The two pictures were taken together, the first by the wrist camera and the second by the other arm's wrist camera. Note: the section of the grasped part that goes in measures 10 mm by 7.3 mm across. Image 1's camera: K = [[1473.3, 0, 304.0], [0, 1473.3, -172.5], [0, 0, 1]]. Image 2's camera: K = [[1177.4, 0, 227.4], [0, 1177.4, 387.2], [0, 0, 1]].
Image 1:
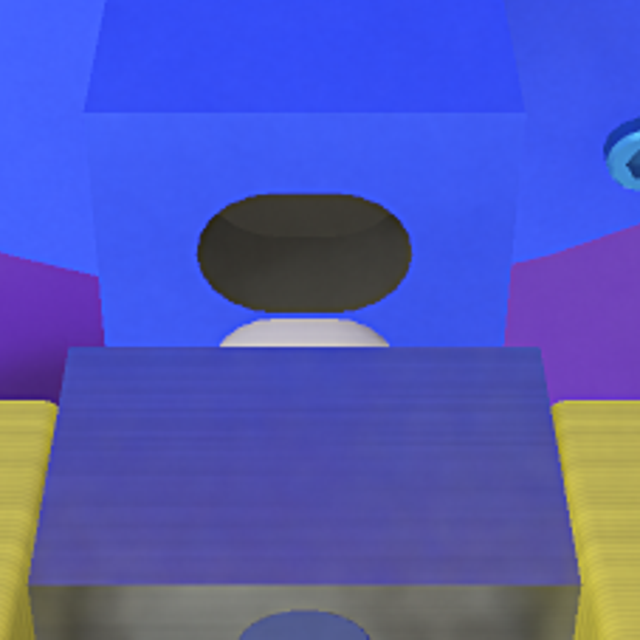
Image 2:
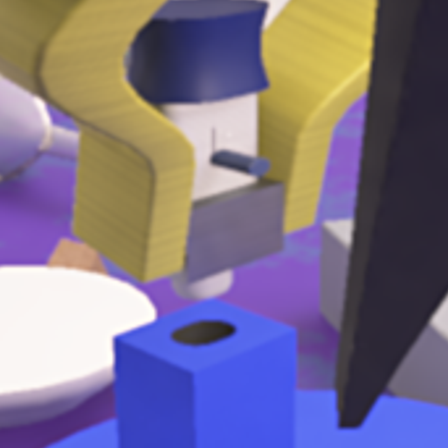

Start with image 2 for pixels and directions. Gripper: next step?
It's lined up and straight, so guide it straight in.

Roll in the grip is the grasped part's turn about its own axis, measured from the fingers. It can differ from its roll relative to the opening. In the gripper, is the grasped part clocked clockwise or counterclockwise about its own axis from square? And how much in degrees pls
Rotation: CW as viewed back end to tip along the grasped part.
0.0°
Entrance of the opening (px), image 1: (304, 254)
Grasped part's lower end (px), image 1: (304, 365)
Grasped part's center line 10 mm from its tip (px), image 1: (304, 555)
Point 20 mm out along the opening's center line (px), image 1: (304, 619)
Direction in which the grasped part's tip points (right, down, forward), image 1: [0.00, -0.49, 0.87]
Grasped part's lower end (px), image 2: (202, 289)
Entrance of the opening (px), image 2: (203, 332)
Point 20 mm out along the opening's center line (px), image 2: (200, 209)
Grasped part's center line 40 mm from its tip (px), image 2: (195, 21)
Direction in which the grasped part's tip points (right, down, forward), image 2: [0.02, 0.90, 0.45]
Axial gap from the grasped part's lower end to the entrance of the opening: 7.2 mm
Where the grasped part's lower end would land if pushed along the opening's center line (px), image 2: (203, 332)
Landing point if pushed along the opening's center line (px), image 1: (304, 254)

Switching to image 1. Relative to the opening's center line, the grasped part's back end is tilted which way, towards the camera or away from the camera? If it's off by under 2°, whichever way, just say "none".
none
